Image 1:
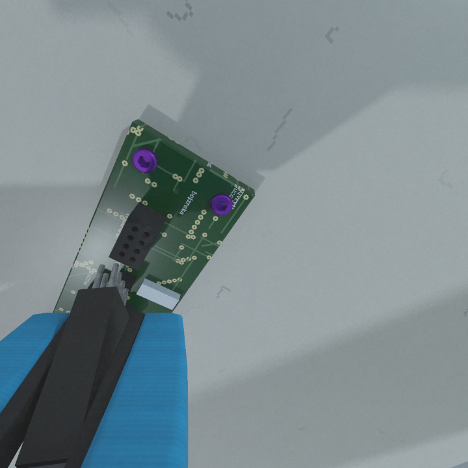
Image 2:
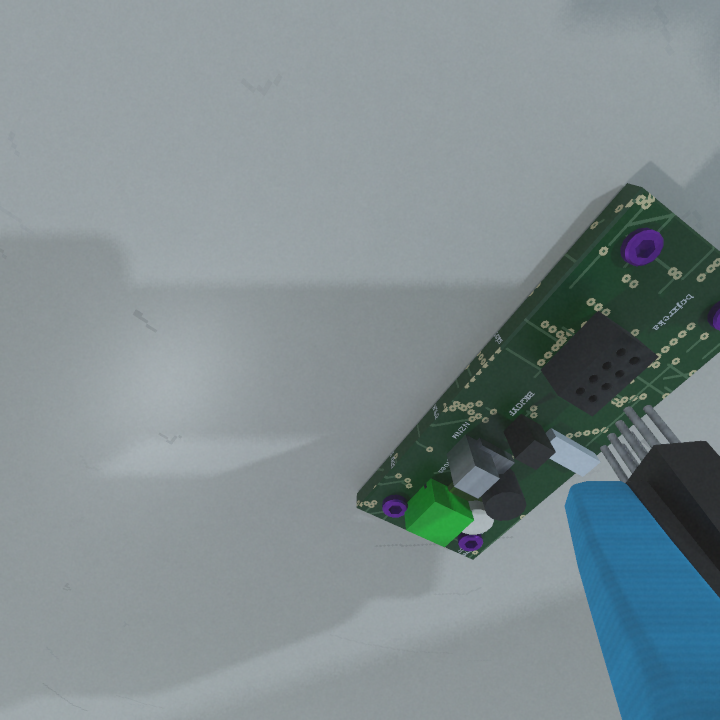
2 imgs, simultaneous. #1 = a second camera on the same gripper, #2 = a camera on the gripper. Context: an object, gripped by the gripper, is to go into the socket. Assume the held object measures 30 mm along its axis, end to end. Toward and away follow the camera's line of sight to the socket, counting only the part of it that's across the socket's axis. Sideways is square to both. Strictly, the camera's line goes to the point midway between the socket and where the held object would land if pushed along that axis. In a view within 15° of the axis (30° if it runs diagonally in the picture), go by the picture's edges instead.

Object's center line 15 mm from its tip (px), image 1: (95, 352)
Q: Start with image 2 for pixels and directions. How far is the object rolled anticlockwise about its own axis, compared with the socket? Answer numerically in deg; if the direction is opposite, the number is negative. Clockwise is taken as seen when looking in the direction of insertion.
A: 32.0
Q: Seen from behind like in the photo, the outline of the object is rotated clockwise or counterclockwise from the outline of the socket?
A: counterclockwise
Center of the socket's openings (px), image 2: (607, 376)
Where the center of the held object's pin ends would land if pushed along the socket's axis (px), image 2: (593, 390)
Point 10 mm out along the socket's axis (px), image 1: (116, 272)
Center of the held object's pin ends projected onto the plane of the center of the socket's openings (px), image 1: (129, 253)
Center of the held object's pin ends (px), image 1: (114, 278)
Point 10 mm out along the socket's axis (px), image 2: (646, 419)
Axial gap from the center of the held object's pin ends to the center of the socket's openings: 8.7 mm
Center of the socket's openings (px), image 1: (133, 244)
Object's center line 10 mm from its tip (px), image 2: (675, 498)
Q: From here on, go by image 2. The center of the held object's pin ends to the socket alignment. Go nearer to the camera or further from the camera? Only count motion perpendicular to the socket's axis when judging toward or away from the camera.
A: Nearer
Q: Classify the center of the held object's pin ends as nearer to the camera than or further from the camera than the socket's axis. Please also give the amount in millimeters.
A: Further, 0.7 mm
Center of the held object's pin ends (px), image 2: (624, 428)
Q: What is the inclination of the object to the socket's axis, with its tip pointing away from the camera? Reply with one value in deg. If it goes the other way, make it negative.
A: -13.7
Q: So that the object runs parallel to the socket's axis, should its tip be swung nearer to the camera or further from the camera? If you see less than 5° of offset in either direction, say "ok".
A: Further
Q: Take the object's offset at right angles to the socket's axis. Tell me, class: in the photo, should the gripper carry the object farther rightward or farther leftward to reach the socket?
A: It should carry it farther rightward.
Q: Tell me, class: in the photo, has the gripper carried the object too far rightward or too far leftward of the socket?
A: It has carried it too far leftward.
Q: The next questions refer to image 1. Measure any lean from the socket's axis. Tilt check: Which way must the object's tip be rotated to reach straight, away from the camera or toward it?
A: The tip must be rotated 6.1° away from the camera.
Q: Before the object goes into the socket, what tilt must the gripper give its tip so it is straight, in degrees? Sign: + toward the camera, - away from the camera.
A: -6.1°
